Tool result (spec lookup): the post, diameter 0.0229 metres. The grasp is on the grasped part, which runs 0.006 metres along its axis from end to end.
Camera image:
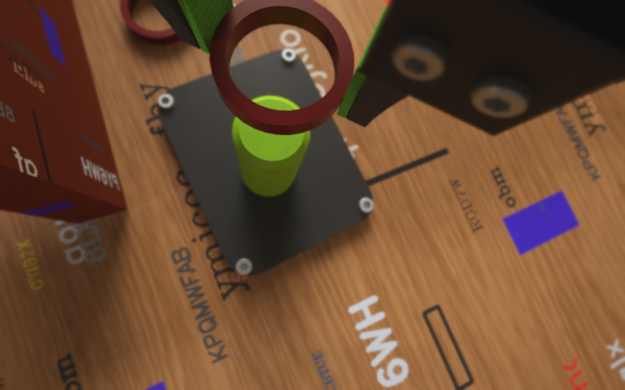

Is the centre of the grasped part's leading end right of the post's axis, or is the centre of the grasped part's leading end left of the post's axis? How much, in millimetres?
1 mm right
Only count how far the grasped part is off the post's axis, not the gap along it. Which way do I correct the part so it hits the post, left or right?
left
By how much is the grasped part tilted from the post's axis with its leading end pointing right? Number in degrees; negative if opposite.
2
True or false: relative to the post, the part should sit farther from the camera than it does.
False
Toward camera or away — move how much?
5 mm toward the camera.
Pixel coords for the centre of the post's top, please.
(272, 129)
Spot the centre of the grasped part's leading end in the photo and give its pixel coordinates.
(282, 71)
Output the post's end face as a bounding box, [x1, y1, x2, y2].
[239, 99, 304, 160]
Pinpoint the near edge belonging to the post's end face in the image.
(268, 160)
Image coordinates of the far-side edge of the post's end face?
(275, 99)
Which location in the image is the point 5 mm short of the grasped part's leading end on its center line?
(283, 59)
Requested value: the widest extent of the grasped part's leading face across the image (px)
135
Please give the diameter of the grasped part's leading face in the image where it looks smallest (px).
122
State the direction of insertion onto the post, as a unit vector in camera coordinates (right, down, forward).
[-0.15, 0.18, 0.97]
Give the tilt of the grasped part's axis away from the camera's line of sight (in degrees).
29
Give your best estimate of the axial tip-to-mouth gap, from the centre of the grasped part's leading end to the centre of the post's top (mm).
24
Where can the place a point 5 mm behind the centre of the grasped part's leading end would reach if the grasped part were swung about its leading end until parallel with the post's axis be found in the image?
(284, 59)
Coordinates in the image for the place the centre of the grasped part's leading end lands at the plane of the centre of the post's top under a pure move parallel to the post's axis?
(277, 114)
